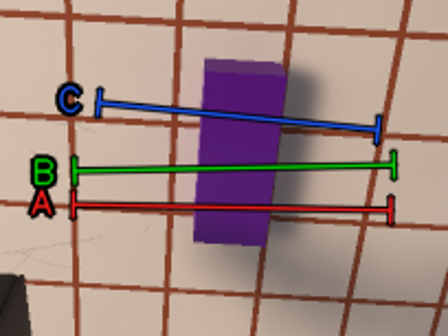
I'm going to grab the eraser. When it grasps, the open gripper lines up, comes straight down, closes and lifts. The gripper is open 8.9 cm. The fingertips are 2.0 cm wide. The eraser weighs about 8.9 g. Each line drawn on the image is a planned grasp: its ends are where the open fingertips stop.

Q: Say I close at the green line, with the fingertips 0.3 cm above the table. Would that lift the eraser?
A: Yes.
